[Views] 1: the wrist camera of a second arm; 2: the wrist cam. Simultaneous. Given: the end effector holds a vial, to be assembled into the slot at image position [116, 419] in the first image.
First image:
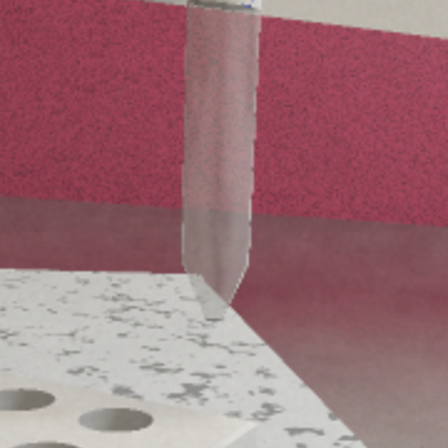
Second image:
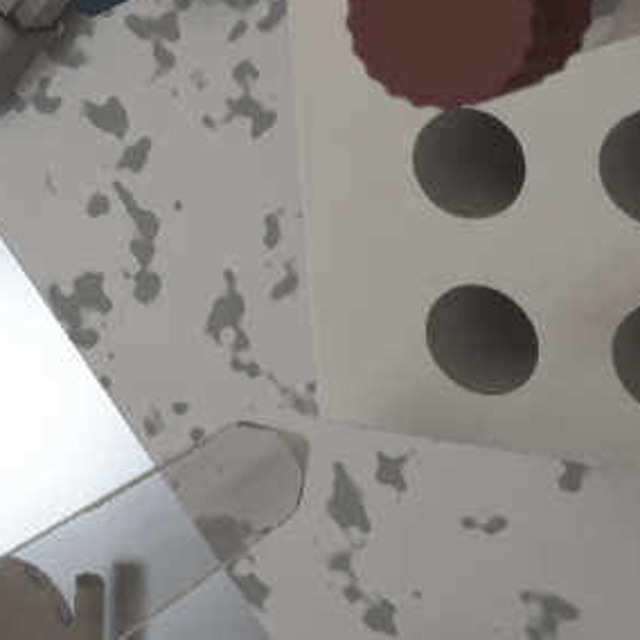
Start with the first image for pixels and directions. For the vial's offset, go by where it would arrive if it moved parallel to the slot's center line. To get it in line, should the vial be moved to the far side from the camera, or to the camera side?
To the camera side, 0.7 mm.
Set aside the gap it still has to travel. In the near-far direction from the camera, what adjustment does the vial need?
Move it nearer the camera.
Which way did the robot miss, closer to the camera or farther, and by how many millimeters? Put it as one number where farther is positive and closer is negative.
+0.7 mm
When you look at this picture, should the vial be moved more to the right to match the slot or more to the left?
left
